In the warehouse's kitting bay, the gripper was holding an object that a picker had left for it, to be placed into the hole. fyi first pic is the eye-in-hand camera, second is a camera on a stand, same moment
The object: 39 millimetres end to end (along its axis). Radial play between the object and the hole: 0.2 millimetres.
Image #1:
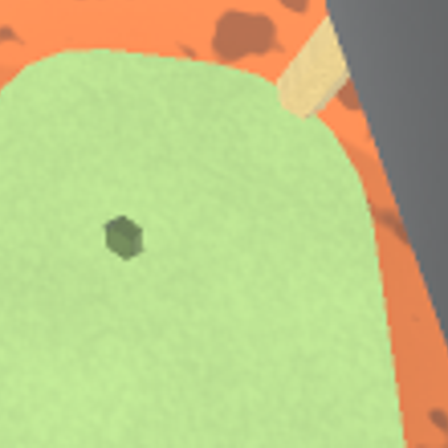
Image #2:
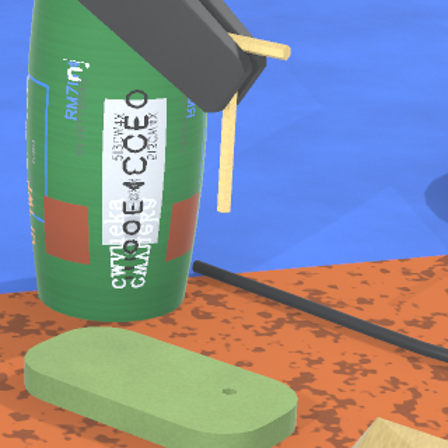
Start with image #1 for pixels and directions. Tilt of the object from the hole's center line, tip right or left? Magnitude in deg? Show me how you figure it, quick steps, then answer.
Tip at (298, 96)
10 mm back along its center line: (341, 42)
If it were straight, that would be at (341, 42)
The difference has a component of 0.0 px left
At about 15.42 px/mm, that's 0.0 / 15.42 = 0.0 mm
Its upper end leans asin(0.0 / 10) = 0° that way
Answer: 0 deg
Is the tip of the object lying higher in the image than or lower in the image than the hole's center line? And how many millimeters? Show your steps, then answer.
Tip at (298, 96), hole at (124, 237)
Gap along the axis ≈ 43.2 mm
Pushed straight in, it lands at (156, 275)
Its miss has a component of 38.9 px down in the image
Scale that way ≈ 12.97 px/mm
Offset = 38.9 / 12.97 = 3.0 mm
Answer: Lower, 3.0 mm
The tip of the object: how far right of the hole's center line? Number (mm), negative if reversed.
+2.2
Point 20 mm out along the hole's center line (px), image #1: (178, 161)
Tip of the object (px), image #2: (223, 210)
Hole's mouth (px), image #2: (229, 391)
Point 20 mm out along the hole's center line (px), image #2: (234, 309)
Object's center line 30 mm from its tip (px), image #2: (231, 75)
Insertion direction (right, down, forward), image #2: [-0.06, 0.92, 0.38]
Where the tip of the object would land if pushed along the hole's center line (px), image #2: (213, 391)
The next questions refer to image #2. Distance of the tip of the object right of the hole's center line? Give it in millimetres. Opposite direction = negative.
-3.6
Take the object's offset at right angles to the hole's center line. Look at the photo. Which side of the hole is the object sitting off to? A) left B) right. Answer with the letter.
A
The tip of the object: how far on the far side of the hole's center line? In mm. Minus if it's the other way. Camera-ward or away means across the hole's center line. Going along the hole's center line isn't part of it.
-0.6
